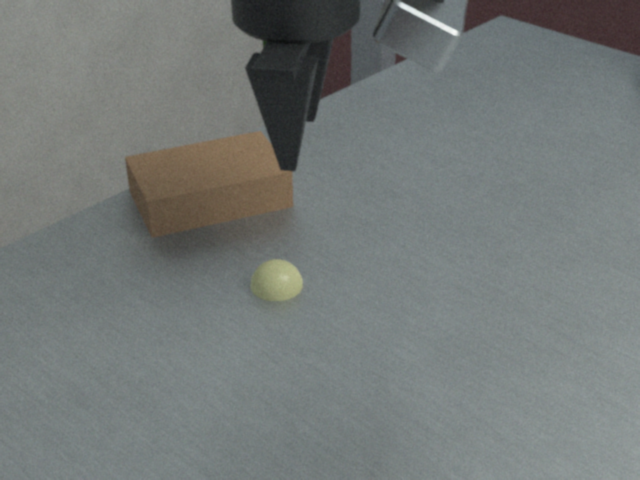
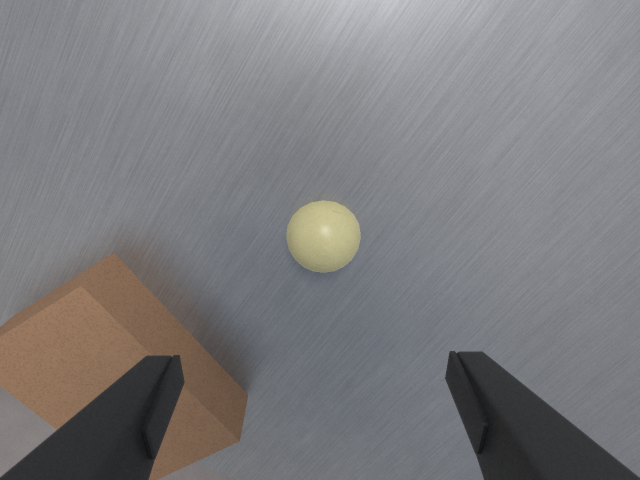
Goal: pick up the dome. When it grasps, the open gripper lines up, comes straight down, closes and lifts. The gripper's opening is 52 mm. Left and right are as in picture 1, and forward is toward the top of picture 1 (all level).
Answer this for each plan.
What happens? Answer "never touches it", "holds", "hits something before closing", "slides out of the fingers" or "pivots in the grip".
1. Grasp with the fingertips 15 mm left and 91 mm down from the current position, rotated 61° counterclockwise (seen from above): holds
